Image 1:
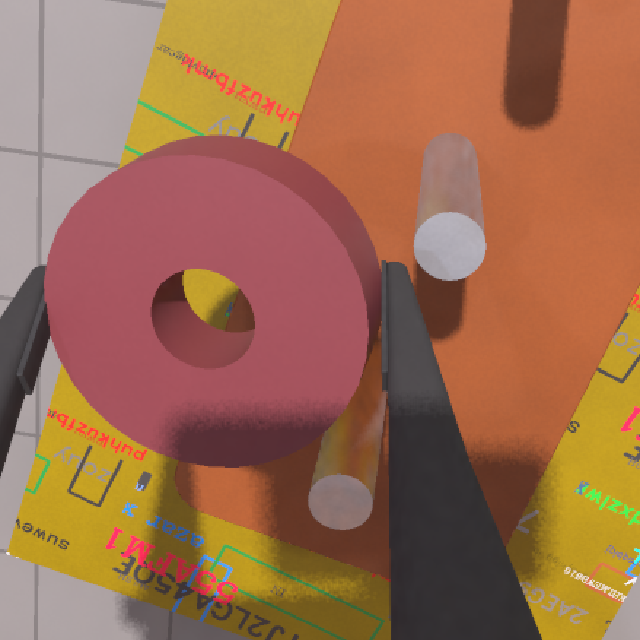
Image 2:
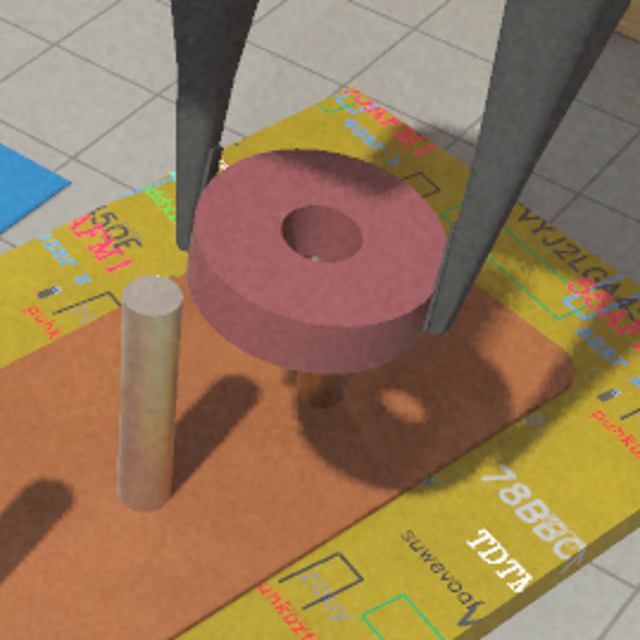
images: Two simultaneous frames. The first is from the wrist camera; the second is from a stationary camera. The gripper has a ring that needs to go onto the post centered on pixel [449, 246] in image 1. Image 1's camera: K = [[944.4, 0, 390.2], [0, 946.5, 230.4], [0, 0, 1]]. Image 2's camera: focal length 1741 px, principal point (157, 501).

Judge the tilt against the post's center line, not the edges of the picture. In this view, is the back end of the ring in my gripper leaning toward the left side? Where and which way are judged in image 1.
Yes
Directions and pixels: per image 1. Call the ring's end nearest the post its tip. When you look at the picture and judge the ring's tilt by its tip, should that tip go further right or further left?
The tip should go further left.
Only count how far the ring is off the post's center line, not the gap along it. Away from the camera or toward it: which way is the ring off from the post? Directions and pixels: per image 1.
away
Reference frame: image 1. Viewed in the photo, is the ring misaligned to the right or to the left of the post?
Left
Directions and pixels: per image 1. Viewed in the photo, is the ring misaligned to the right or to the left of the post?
Left
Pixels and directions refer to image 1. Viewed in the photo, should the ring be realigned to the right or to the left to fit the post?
Right
